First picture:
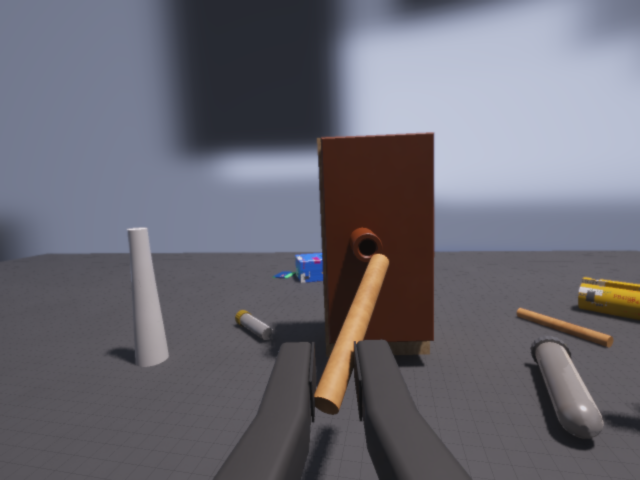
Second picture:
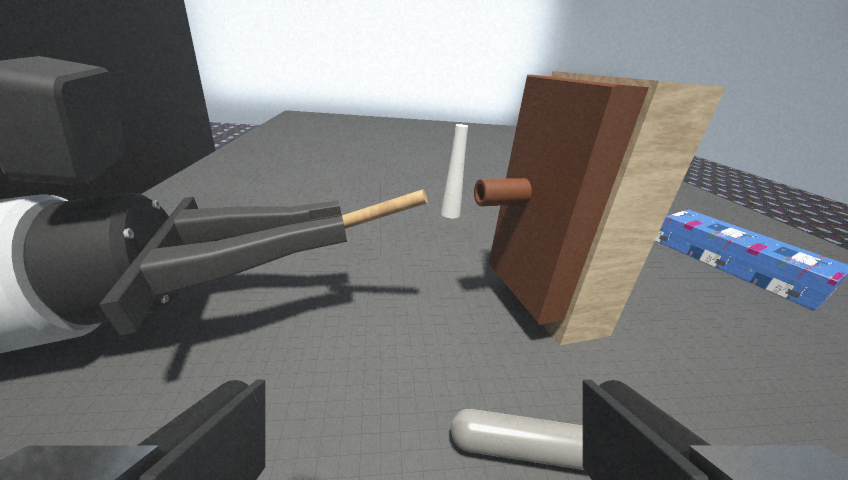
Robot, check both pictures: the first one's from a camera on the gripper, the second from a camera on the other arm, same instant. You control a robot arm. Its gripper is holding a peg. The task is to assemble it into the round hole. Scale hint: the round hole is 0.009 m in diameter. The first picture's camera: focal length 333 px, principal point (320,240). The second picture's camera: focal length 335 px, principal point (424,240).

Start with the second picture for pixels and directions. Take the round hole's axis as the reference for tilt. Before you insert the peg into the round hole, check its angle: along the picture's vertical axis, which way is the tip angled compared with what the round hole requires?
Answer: Up

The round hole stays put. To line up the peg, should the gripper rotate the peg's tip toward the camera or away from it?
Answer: Rotate the tip 30° away from the camera.

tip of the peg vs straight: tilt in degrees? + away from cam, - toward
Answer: -30°

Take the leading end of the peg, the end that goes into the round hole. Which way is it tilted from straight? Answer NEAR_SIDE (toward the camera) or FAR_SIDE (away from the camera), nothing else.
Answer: NEAR_SIDE

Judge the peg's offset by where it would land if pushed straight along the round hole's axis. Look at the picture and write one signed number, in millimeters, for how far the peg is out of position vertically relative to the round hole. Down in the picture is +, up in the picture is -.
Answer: +1.0 mm

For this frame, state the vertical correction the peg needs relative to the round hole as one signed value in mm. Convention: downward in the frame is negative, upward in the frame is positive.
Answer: +1.0 mm

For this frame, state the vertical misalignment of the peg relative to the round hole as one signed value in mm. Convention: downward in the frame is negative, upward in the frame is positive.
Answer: -1.0 mm

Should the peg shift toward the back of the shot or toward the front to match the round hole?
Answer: Toward the back
